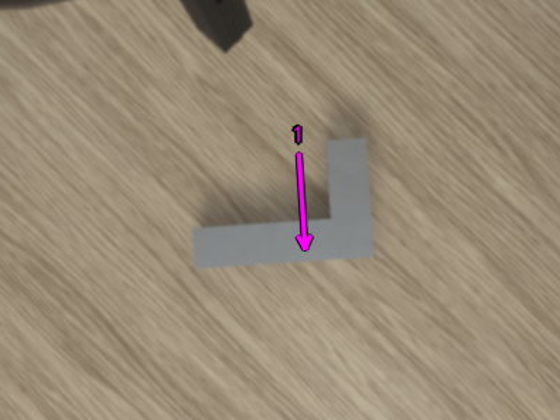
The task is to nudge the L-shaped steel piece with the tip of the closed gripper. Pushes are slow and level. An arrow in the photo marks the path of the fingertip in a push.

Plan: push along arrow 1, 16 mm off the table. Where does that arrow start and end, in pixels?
From (298, 154) to (305, 248)

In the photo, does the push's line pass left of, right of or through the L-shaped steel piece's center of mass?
Through it

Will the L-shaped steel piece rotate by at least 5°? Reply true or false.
false
